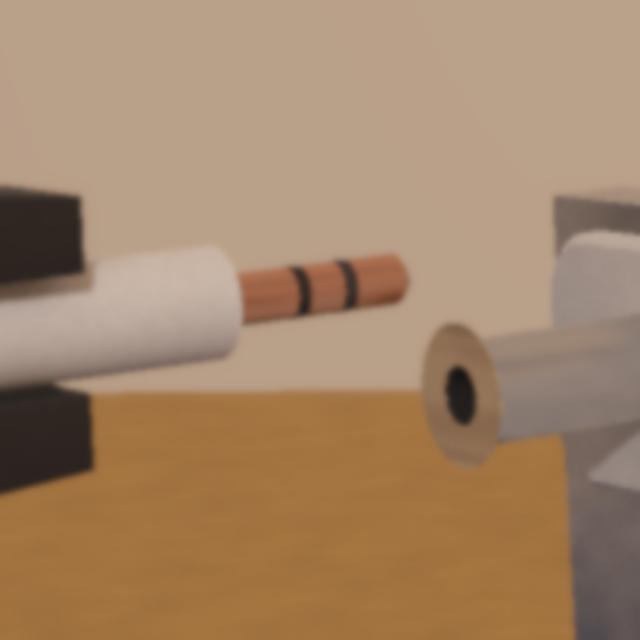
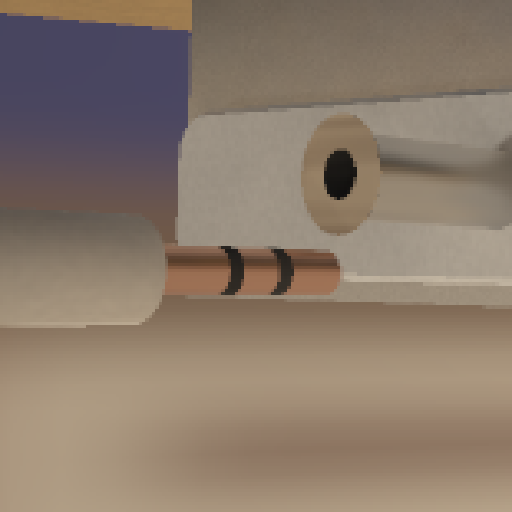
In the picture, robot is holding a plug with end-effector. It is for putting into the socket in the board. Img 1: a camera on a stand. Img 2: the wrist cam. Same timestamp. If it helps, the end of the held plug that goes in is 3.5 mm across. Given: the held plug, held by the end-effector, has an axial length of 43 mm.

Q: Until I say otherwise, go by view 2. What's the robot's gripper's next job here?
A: Shift the plug 7.9 mm up in the image and 3.4 mm farther from the camera. Then guide it straight in.
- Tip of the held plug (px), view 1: [400, 278]
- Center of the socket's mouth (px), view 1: [461, 395]
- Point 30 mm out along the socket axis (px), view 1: [55, 462]
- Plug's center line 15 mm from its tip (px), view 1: [200, 304]
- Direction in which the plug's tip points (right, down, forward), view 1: [0.79, -0.05, 0.61]
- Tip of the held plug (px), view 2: [331, 273]
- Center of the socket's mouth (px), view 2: [340, 174]
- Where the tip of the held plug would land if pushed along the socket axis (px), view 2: [361, 273]
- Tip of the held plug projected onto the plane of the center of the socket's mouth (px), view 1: [431, 273]
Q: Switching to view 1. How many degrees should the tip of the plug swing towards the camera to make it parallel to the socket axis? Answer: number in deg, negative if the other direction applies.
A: -1
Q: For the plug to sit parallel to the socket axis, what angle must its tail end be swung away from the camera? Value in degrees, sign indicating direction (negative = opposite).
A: -1
